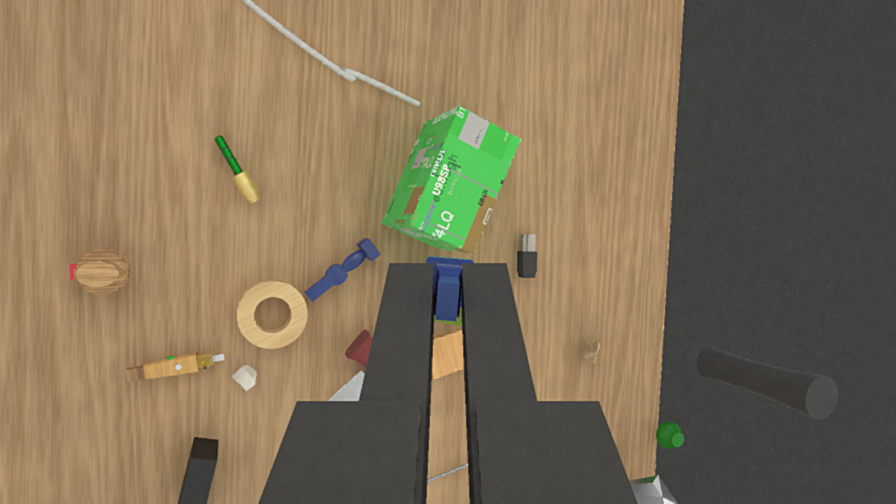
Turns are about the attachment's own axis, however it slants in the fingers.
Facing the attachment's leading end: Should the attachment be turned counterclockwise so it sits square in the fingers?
no

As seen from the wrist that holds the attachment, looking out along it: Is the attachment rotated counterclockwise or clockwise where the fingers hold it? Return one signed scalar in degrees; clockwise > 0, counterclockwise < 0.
4

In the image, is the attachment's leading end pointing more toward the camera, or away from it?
away
